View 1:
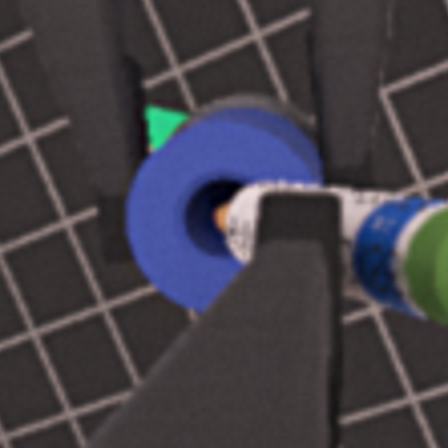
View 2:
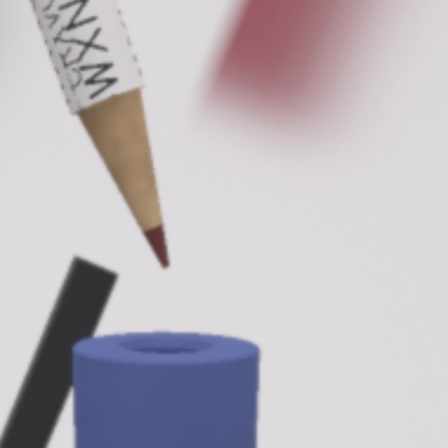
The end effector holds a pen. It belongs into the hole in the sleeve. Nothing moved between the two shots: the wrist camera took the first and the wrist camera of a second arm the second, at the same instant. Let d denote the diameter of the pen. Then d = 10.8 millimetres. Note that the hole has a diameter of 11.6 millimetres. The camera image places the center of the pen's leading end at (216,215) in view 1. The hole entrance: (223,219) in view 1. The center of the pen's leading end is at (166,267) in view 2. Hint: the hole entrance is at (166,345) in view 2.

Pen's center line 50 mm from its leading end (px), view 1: (342,240)
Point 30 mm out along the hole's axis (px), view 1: (205,249)
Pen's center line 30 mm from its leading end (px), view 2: (92,55)
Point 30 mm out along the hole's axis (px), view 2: (169,132)
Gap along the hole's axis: 0.0115 m
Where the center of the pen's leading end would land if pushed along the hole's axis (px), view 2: (165,347)
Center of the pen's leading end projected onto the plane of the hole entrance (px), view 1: (223,206)

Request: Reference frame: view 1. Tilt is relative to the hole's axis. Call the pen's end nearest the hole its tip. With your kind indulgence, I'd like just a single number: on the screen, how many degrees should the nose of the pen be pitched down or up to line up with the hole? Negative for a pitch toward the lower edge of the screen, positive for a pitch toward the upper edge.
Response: +3°

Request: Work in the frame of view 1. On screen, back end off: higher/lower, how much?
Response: Higher, 3°

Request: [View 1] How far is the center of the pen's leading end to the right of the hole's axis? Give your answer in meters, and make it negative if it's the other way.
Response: 0.0000
